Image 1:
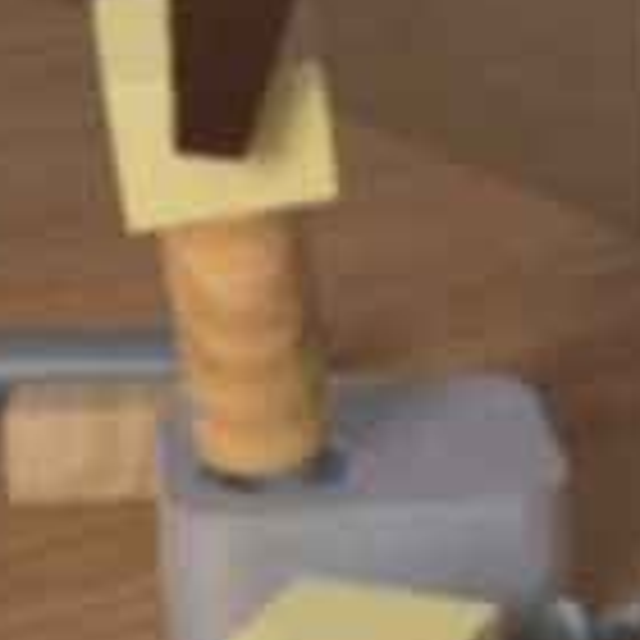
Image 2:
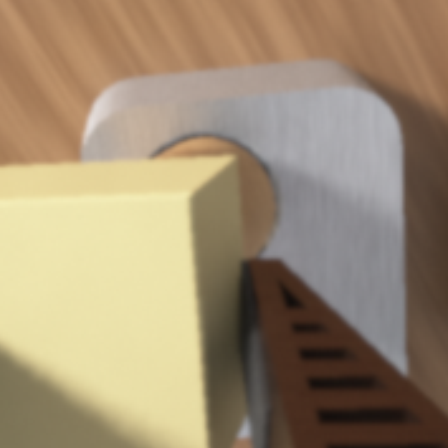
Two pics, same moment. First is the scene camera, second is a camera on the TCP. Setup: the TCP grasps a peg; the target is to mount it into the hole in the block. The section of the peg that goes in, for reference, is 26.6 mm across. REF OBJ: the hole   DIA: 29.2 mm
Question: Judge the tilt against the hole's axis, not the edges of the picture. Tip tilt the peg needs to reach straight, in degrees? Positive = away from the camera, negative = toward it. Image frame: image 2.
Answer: -7.8°
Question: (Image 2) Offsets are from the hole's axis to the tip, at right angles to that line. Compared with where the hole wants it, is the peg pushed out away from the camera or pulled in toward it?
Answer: Pulled in
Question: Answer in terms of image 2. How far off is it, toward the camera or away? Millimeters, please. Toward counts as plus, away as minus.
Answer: +2 mm
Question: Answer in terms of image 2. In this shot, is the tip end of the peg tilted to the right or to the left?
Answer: It's tilted to the right.
